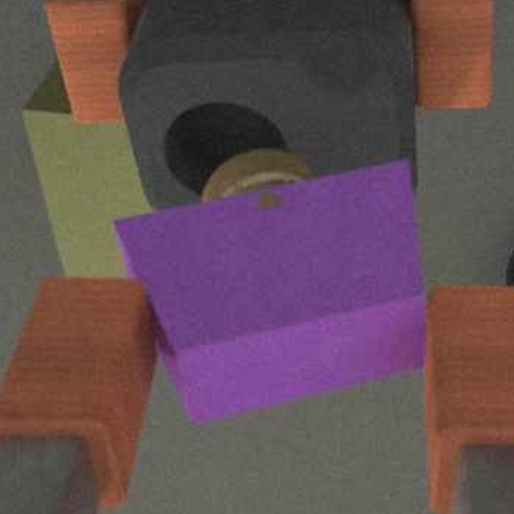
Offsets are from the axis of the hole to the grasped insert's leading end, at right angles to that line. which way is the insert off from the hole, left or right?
right

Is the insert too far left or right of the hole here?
right

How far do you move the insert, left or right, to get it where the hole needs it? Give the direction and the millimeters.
5.1 mm left

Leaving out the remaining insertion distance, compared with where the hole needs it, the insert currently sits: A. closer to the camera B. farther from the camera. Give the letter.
A

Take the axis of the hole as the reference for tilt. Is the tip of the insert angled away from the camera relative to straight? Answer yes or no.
yes

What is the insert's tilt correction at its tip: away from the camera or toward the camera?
The tip needs 6° toward the camera.

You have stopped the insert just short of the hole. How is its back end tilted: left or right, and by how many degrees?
Right, 14°
